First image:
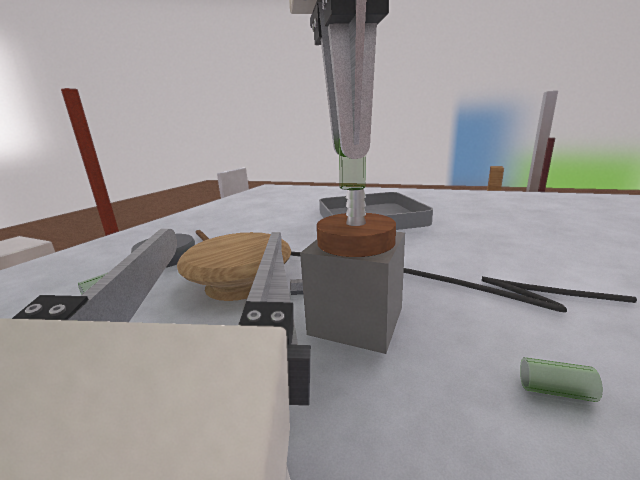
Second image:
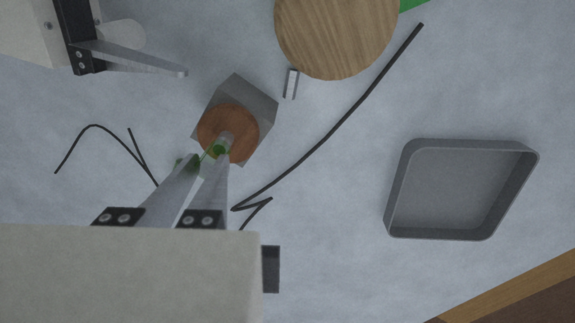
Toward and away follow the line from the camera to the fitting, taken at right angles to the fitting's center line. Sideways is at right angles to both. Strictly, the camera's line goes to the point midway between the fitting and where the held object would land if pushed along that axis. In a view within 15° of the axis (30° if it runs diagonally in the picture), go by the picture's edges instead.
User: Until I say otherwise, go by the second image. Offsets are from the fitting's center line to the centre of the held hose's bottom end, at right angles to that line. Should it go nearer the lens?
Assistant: No
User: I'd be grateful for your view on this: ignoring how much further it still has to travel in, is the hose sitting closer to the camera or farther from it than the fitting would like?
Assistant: closer
